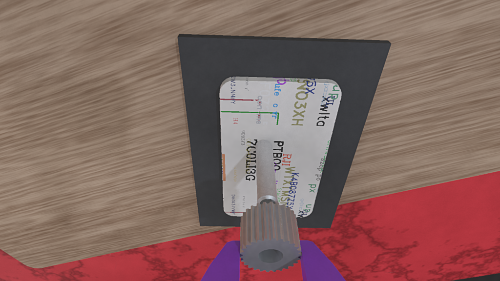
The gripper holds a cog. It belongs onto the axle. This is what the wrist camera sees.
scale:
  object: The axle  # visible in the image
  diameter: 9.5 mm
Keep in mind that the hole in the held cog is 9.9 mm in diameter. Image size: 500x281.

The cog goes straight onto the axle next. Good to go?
Yes. It's lined up and straight, so slide it straight on.
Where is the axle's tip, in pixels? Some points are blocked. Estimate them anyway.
[267, 204]
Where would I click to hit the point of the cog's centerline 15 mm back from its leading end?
[270, 251]
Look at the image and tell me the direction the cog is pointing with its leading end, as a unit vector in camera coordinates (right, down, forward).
[0.00, -0.62, 0.79]
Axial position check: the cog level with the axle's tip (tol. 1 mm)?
no
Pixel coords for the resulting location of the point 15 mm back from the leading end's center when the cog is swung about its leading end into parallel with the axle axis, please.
[270, 251]
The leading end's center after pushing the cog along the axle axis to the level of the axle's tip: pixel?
[267, 204]
